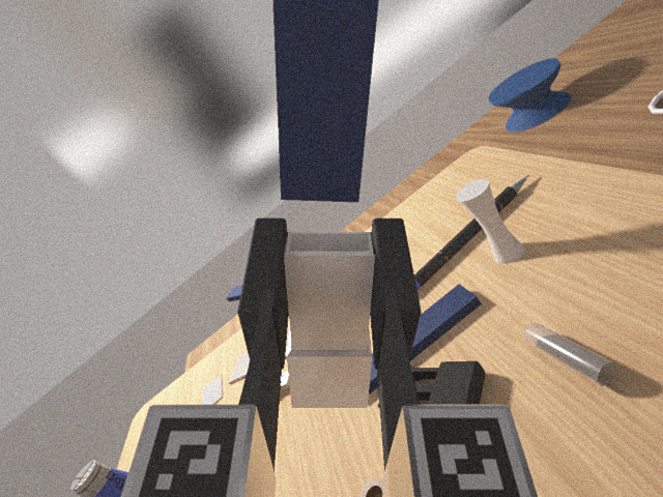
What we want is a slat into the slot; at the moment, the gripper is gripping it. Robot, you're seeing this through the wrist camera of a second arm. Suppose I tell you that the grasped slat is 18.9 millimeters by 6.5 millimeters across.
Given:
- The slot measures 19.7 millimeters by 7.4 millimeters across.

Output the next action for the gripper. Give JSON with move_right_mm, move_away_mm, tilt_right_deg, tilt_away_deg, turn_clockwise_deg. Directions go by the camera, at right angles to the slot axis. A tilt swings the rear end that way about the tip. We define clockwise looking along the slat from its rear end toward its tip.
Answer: {"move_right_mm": 2.2, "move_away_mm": -5.2, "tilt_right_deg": -2, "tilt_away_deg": 2, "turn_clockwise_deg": 0}
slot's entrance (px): (329, 242)
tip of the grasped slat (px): (320, 194)
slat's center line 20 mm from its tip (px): (322, 116)
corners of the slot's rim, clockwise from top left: (291, 233), (367, 233), (369, 251), (289, 251)
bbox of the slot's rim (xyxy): [289, 233, 369, 251]
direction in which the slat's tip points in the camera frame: [-0.04, 0.77, 0.63]
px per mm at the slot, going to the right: 3.9
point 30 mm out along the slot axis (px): (329, 127)
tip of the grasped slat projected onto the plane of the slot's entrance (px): (320, 230)
